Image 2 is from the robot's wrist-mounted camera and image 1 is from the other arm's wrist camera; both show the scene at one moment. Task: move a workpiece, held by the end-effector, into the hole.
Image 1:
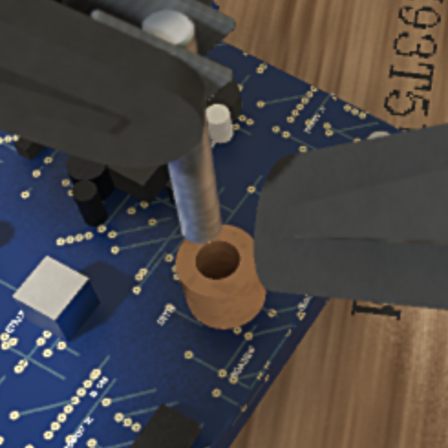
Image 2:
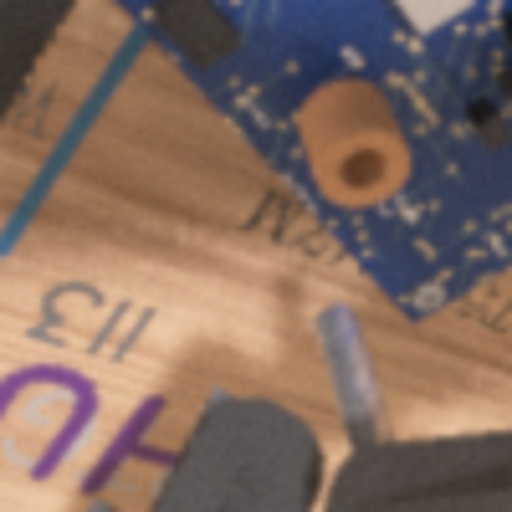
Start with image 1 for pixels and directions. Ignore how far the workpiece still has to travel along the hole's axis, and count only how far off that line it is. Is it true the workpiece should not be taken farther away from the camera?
No
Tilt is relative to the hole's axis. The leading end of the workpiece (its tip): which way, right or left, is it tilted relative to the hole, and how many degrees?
Left, 3°
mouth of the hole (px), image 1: x=217, y=260
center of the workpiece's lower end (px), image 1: x=202, y=227
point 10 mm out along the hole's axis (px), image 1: x=209, y=228
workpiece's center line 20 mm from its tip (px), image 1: x=185, y=133
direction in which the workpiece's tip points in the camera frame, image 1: [-0.13, 0.50, 0.85]
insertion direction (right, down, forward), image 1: [-0.09, 0.48, 0.87]
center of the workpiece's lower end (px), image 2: x=334, y=319
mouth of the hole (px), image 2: x=363, y=169
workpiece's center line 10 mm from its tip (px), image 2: x=354, y=385
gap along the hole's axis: 29 mm
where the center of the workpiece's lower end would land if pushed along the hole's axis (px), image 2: x=284, y=162
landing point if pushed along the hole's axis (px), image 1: x=228, y=324
